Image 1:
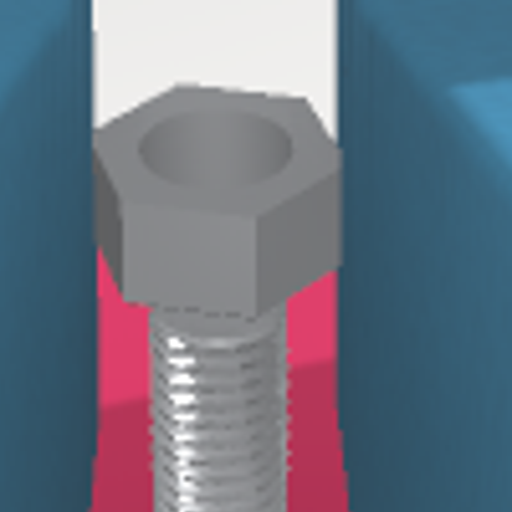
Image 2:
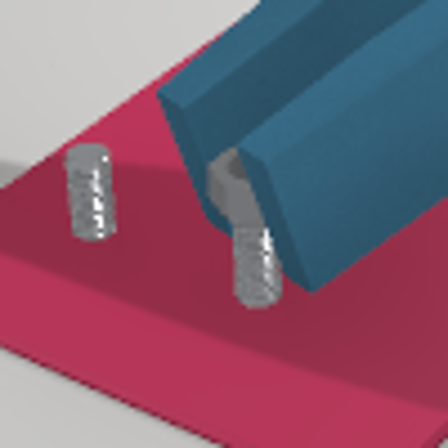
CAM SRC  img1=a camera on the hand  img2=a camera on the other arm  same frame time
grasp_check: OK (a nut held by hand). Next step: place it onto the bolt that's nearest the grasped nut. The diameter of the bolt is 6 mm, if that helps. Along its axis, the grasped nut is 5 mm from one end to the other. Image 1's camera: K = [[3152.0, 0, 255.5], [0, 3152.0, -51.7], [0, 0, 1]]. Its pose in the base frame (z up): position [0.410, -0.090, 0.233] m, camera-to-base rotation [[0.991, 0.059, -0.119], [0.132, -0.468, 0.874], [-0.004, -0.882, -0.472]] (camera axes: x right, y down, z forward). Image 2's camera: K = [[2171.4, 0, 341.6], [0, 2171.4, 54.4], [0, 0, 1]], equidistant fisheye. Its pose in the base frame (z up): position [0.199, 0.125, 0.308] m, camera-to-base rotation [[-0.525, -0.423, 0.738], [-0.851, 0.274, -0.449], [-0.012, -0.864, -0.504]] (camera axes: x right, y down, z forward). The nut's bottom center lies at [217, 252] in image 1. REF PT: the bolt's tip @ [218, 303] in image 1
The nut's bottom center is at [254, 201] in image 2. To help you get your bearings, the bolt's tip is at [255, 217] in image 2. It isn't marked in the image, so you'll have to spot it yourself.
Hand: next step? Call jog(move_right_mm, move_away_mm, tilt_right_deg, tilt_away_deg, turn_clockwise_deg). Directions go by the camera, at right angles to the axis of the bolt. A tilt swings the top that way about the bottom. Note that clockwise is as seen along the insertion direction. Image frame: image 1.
jog(0.0, -0.1, 0, 0, 0)
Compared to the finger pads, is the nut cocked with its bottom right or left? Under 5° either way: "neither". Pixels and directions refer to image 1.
neither
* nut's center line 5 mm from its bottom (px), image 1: [216, 150]
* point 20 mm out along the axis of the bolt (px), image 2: [250, 78]
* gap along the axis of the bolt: 2.5 mm
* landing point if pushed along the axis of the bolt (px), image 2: [255, 218]
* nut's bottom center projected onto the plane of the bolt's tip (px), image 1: [218, 301]
